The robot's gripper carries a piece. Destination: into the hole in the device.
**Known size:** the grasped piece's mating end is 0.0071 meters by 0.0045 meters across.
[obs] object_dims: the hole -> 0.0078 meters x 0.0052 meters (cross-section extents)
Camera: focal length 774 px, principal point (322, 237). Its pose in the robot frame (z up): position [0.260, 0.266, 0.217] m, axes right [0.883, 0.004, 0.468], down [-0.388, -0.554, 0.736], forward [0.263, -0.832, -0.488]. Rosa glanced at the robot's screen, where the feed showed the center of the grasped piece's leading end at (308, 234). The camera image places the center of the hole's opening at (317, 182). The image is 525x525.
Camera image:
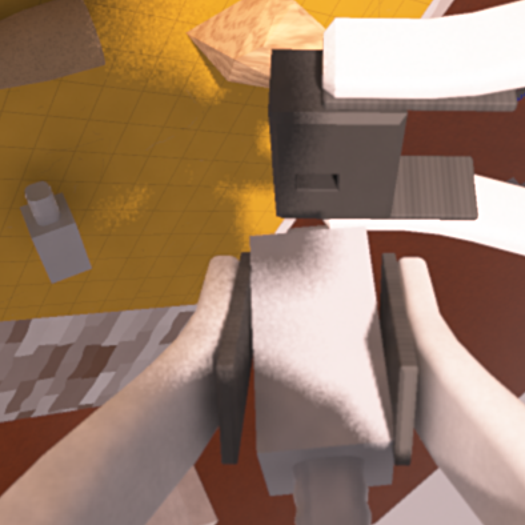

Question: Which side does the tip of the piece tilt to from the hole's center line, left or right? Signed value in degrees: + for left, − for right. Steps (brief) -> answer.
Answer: Tip at (308, 234)
30 mm back along its center line: (322, 394)
If it were straight, that would be at (305, 401)
The difference has a component of 16.8 px right
At about 6.56 px/mm, that's 16.8 / 6.56 = 2.6 mm
Its rear end leans asin(2.6 / 30) = 5° that way, so its tip points left
Answer: 5

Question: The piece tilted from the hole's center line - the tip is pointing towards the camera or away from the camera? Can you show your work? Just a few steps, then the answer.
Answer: Tip at (308, 234)
30 mm back along its center line: (322, 394)
If it were straight, that would be at (305, 401)
The difference has a component of 6.0 px towards the camera
At about 2.18 px/mm, that's 6.0 / 2.18 = 2.8 mm
Its rear end leans asin(2.8 / 30) = 5° that way, so its tip points away from the camera
Answer: away

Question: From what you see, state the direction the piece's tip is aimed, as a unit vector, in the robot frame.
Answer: [0.39, -0.04, -0.92]

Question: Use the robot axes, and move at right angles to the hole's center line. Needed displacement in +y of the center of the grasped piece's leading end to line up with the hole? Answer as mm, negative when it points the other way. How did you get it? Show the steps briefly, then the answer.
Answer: Move right ≈ 1.5 mm, along [0.88, -0.01, 0.47]
Move away from the camera ≈ 6.2 mm, along [0.01, -1.00, -0.05]
y: 1.5 × -0.01 + 6.2 × -1.0 = -6.2 mm
Answer: -6.2

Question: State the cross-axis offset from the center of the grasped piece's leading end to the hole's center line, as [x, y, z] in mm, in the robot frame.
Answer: [1.4, -6.2, 0.4]

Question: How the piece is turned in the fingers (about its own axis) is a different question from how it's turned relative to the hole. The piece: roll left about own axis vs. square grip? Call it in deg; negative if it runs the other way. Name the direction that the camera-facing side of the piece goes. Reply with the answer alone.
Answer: 3

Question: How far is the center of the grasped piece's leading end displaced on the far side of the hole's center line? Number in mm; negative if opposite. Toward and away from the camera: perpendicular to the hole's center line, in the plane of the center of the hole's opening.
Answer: -6.2

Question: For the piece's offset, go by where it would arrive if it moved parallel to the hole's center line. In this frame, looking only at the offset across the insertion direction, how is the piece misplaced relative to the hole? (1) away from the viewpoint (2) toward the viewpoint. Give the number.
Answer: 2

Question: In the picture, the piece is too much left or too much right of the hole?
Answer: Too much left
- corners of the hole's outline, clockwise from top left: (296, 174), (338, 175), (337, 190), (297, 190)
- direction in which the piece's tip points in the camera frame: [-0.08, -0.81, 0.58]
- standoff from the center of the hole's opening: 15.2 mm
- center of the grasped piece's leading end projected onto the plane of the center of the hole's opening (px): (309, 163)
